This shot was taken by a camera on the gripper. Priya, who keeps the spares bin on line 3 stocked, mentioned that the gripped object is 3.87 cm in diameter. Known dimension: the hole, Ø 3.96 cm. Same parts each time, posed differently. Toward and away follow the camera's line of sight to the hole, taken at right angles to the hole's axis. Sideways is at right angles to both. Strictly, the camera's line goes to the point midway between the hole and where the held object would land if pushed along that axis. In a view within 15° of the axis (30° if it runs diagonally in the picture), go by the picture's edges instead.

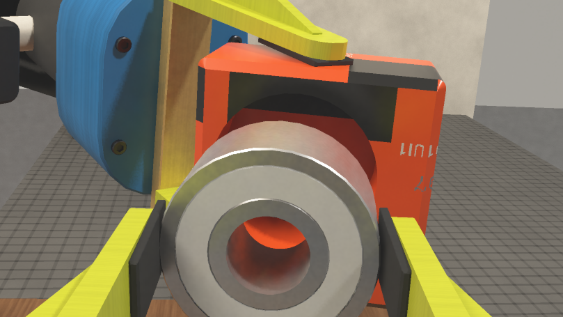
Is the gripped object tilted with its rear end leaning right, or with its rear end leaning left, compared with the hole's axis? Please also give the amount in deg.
Right, 2°

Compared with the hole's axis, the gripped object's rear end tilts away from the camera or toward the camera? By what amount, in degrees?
Toward, 1°
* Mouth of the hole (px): (292, 176)
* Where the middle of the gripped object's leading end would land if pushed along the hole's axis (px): (292, 175)
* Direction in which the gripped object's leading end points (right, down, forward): [0.09, -0.27, 0.96]

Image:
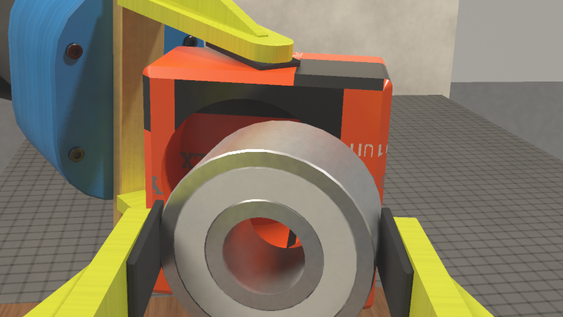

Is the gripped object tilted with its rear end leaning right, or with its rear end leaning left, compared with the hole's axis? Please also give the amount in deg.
Left, 6°

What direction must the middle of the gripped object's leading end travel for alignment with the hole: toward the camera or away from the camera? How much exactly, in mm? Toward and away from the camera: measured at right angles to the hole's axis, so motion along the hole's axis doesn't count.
Away, 4.9 mm
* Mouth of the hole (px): (244, 181)
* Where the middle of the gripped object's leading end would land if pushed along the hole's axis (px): (292, 175)
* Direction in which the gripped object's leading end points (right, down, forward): [0.19, -0.29, 0.94]

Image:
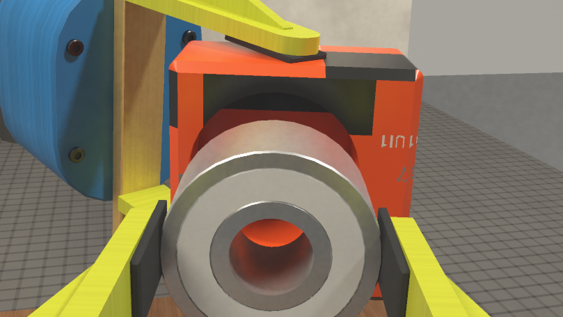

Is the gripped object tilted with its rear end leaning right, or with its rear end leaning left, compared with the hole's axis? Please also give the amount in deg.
0°

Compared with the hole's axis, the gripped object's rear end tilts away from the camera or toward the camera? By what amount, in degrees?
0°

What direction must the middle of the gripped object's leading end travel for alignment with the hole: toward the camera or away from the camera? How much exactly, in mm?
0.0 mm
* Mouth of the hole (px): (273, 176)
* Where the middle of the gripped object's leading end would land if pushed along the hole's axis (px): (273, 176)
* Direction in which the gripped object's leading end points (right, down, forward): [-0.01, -0.30, 0.95]

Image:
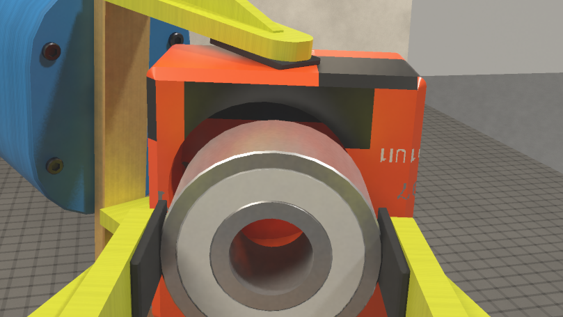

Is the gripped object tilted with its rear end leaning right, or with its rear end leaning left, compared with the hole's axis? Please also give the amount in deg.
0°

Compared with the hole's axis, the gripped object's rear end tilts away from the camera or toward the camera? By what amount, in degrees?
0°

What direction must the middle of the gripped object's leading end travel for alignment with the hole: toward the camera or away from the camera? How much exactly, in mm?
Toward, 1.1 mm
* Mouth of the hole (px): (262, 193)
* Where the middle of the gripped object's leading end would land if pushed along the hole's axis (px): (273, 198)
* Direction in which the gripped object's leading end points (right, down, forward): [-0.01, -0.30, 0.95]

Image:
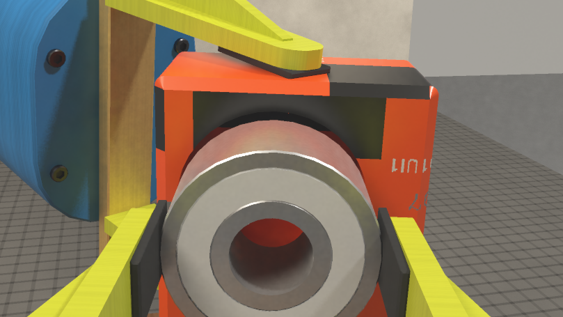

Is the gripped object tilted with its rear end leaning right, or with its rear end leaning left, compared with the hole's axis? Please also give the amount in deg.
0°

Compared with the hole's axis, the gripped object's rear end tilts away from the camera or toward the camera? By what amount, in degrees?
0°

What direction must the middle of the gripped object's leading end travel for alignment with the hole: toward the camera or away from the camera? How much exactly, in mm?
Away, 0.1 mm
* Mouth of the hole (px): (272, 203)
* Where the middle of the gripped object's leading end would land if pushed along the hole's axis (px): (272, 203)
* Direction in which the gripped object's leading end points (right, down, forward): [-0.01, -0.30, 0.95]

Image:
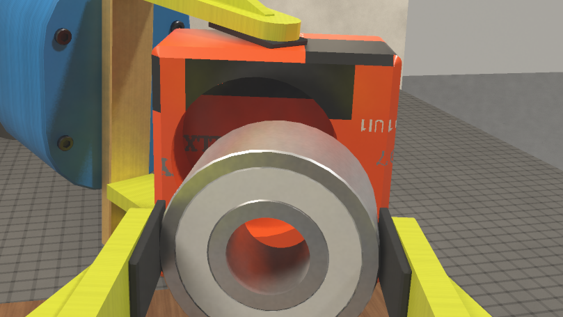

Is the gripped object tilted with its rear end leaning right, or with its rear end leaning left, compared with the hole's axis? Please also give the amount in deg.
Left, 6°

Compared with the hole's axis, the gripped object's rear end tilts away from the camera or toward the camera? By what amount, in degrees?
0°

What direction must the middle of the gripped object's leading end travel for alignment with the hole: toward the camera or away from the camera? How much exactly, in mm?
Toward, 2.4 mm
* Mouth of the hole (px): (255, 160)
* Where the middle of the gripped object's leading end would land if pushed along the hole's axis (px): (279, 171)
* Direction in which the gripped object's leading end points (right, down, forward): [0.10, -0.29, 0.95]

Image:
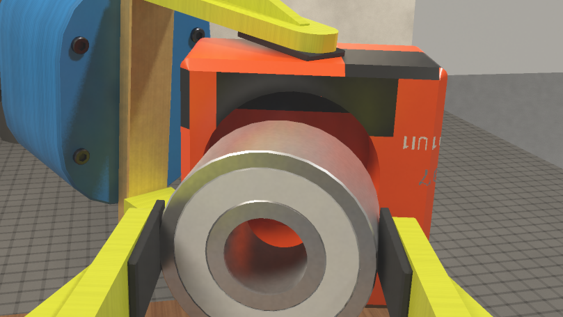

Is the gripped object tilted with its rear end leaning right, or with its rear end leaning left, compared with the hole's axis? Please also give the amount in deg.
Left, 9°

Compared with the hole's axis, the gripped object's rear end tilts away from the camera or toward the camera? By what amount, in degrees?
0°

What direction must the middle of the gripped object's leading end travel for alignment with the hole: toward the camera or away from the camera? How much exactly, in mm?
Toward, 1.8 mm
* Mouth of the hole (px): (290, 179)
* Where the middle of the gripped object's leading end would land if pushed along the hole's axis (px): (282, 187)
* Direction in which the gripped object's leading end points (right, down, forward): [0.15, -0.30, 0.94]

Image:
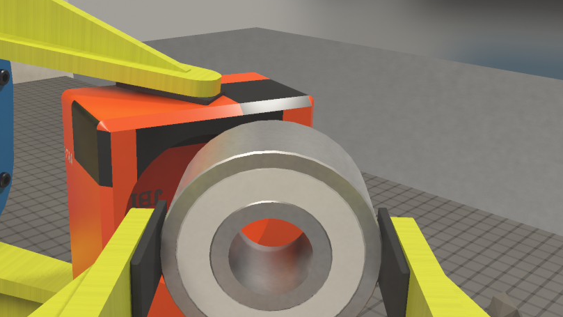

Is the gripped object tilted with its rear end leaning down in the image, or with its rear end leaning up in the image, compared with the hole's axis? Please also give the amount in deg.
Down, 21°

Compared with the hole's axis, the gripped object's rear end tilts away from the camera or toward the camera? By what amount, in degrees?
Toward, 25°

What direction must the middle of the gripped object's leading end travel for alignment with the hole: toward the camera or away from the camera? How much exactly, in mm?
Away, 8.5 mm
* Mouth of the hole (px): (203, 212)
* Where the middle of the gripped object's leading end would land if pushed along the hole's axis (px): (204, 163)
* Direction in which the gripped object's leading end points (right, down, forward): [-0.01, -0.30, 0.95]
